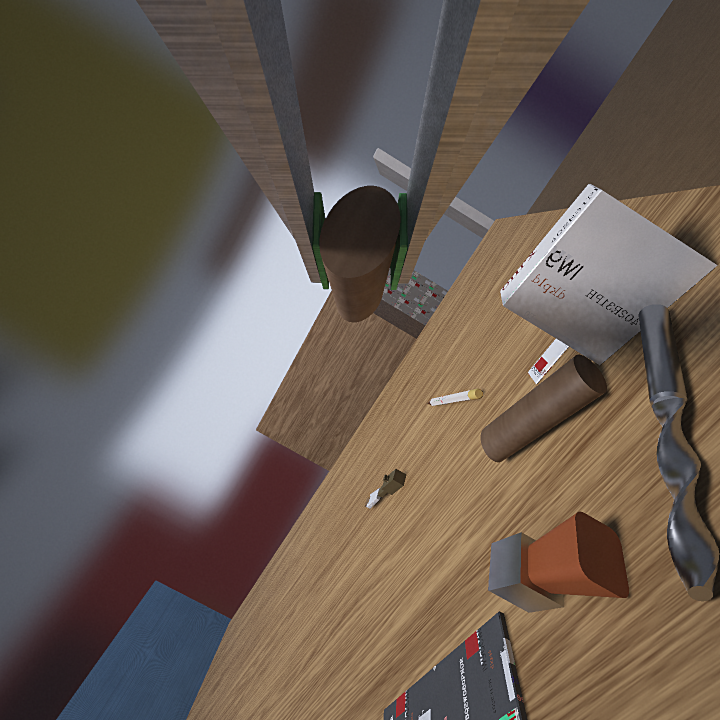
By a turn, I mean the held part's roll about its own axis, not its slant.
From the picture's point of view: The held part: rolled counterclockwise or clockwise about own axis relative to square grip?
Clockwise
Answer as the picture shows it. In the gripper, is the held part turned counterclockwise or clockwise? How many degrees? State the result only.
Clockwise, 30°
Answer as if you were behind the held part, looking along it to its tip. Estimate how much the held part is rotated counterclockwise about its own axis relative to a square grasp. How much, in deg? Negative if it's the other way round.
-30
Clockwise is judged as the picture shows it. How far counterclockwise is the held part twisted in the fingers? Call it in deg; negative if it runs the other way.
-30
